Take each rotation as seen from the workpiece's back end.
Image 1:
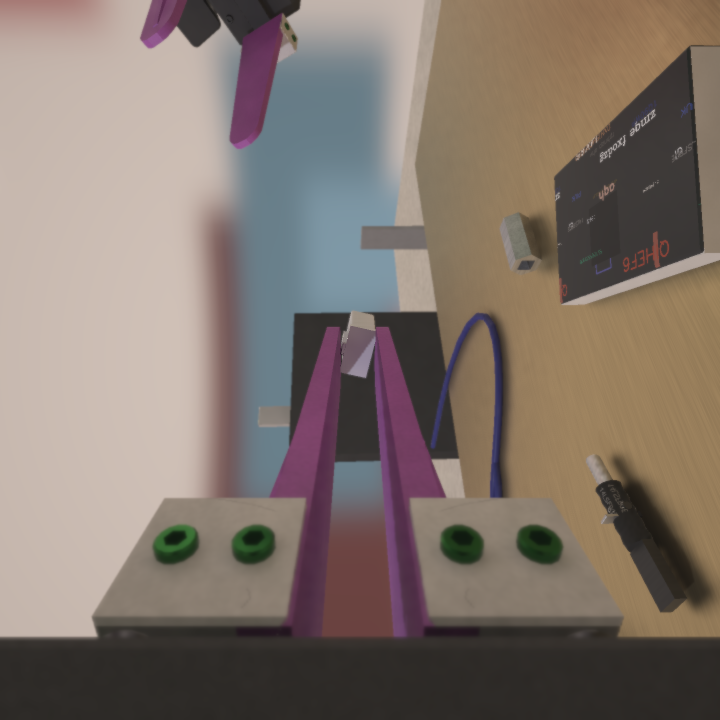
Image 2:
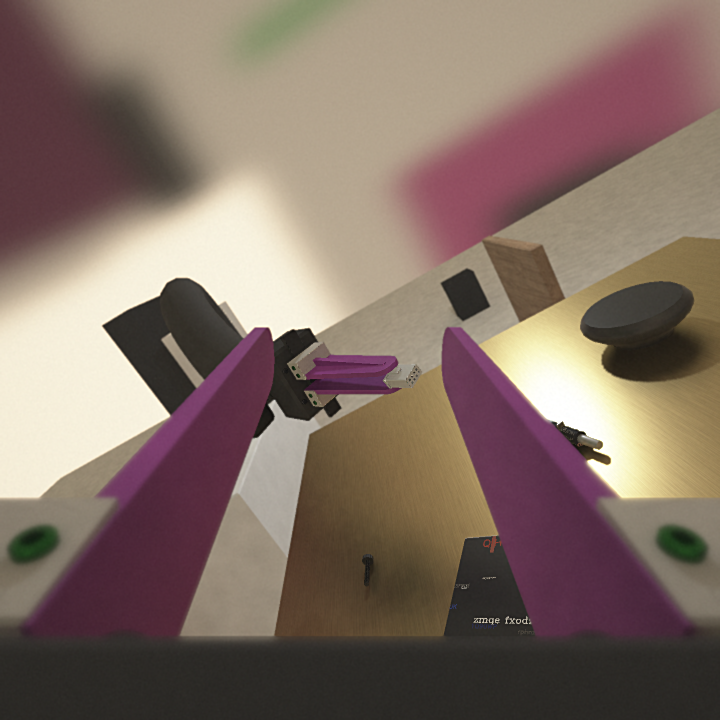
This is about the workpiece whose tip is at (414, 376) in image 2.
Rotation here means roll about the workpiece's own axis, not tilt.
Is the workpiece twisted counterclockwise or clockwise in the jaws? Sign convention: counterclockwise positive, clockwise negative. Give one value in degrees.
-13
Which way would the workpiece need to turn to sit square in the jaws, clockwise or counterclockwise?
Counterclockwise
